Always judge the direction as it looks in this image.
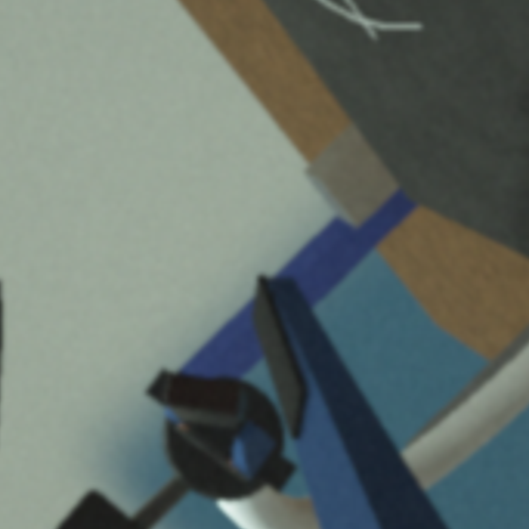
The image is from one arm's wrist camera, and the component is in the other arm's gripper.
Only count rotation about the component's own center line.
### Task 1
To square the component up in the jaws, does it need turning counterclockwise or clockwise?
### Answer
clockwise

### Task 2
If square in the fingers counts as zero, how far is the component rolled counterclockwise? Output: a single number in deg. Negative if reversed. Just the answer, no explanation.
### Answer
+28

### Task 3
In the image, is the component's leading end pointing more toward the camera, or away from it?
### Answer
toward
